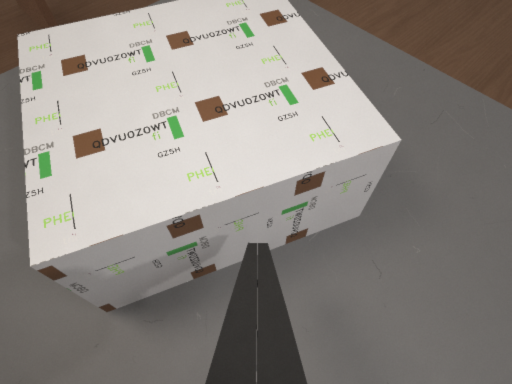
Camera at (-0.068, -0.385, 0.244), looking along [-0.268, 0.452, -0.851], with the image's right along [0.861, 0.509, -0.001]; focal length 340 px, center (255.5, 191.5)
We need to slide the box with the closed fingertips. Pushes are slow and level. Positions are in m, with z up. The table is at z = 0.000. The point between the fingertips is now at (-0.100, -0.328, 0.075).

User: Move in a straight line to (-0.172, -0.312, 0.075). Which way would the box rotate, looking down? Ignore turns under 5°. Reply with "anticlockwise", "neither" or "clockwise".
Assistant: clockwise
